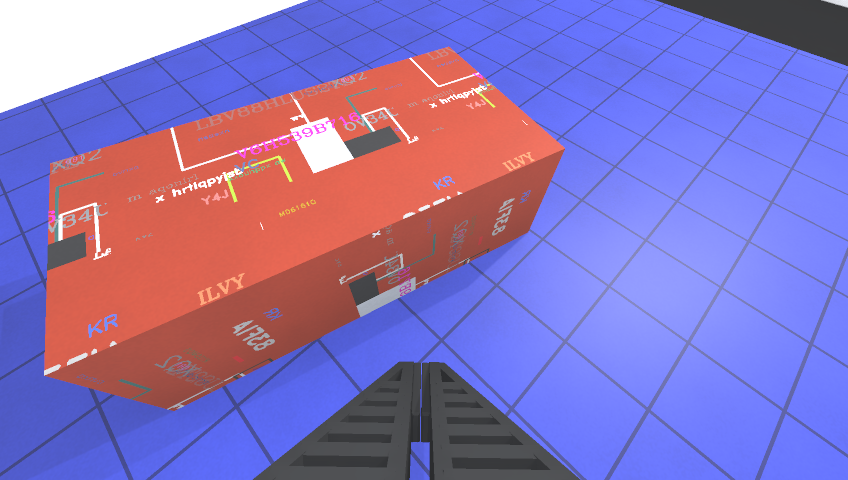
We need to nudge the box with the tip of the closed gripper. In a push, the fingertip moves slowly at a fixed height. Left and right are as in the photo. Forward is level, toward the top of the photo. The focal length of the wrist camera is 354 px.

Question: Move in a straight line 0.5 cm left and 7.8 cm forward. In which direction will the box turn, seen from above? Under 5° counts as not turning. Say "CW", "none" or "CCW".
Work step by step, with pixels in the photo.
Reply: The push goes from (421, 374) to (410, 164).
In the photo, it goes mostly up.
The center of mass is at (330, 203). Projected to the push's height, it's at (336, 221).
The push's line passes right of the center of mass.
Pushing up, right of the center of mass, turns it counterclockwise.
Answer: CCW

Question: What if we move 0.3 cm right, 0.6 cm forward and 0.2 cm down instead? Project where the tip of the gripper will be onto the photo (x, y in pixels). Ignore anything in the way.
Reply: (431, 353)

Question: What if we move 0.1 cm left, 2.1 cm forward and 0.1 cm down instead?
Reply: (419, 300)
